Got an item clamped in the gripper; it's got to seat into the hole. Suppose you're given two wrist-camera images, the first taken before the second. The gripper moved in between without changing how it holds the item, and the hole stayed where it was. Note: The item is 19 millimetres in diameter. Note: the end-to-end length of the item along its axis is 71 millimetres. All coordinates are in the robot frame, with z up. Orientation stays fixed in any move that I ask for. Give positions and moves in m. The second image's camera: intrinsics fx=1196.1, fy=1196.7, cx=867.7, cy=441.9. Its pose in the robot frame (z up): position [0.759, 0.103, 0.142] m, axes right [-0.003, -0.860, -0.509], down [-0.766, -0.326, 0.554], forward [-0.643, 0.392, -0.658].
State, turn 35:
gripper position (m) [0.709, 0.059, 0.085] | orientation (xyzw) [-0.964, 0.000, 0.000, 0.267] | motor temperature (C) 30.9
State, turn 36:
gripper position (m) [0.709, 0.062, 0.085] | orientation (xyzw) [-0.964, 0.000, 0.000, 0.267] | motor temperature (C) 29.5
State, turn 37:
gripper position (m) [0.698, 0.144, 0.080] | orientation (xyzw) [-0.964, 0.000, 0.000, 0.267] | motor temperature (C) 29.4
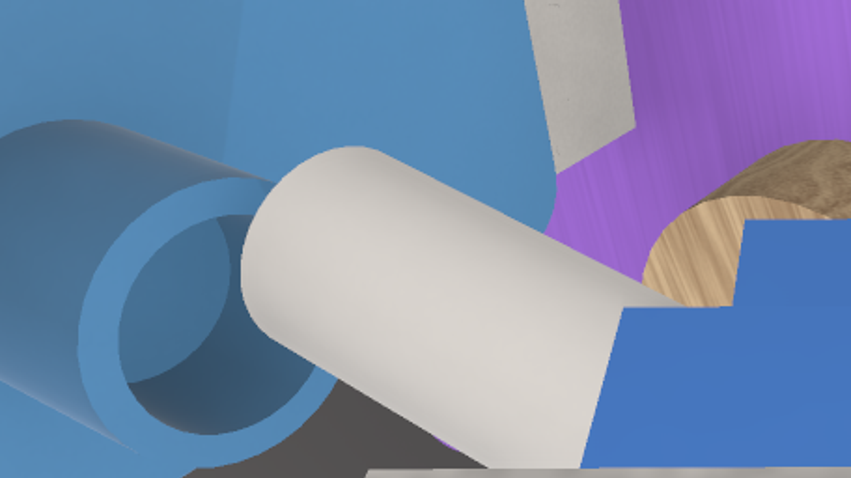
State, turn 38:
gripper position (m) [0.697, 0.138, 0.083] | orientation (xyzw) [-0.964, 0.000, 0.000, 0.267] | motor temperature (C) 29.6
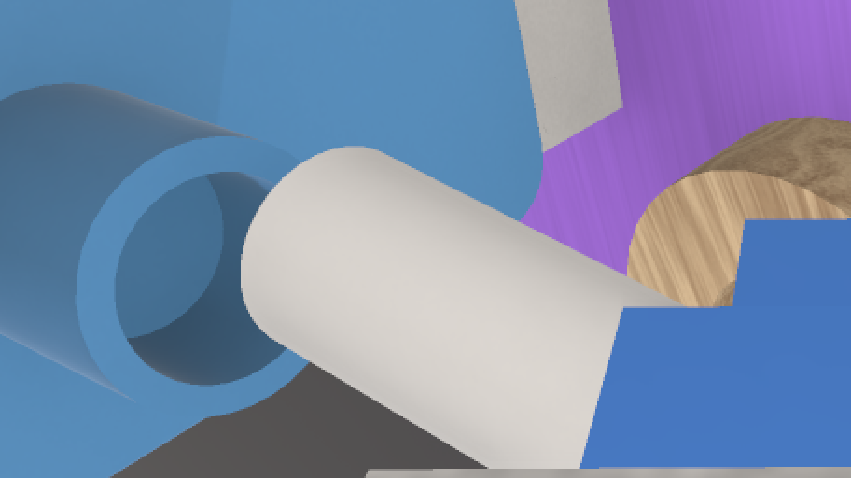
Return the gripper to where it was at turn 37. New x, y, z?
[0.698, 0.144, 0.080]
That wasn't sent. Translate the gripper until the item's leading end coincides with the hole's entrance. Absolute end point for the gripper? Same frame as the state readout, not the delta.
[0.694, 0.148, 0.089]
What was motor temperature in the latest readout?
29.6 C
